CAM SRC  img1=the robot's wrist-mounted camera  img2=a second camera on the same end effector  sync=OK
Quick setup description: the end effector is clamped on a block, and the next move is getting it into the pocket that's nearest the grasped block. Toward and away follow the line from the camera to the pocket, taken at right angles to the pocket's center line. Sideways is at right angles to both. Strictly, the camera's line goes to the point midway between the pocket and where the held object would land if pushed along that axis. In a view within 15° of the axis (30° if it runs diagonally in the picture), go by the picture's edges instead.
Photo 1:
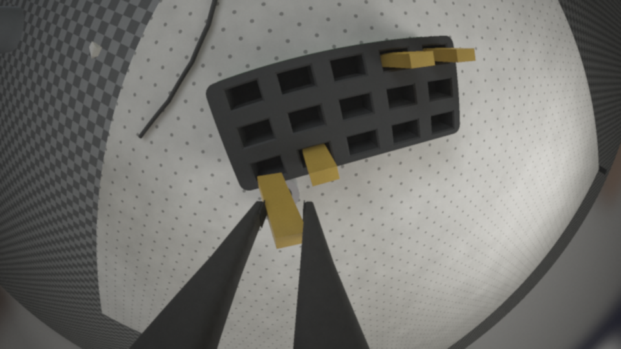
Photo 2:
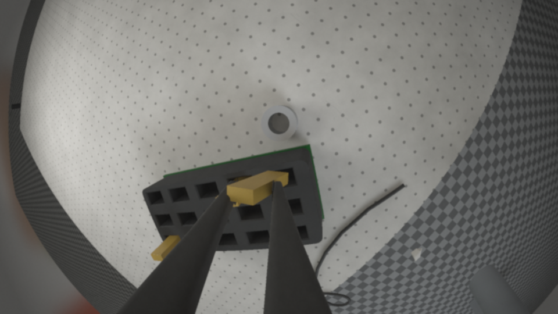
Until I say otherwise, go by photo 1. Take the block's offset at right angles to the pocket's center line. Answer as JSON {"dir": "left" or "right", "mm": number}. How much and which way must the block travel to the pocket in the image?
{"dir": "left", "mm": 2.2}
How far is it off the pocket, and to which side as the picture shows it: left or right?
2.2 mm to the right
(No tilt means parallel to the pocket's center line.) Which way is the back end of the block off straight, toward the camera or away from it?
Away from the camera, by 6.4°.
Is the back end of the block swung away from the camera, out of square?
Yes
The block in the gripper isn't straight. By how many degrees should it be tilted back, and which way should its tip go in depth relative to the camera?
6.4°, tip away from the camera
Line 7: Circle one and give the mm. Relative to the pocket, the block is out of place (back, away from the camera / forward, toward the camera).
Back, away from the camera, 4.6 mm
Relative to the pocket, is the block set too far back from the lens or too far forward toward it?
Too far back from the lens, 4.6 mm.
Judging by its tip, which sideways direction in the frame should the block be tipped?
Right
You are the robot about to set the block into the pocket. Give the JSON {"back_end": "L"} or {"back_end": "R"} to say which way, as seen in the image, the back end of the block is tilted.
{"back_end": "R"}
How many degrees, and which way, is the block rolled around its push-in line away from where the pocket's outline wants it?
13.8° clockwise.
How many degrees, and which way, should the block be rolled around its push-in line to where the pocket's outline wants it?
13.8° counterclockwise.
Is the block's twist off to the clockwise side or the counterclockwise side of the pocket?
clockwise
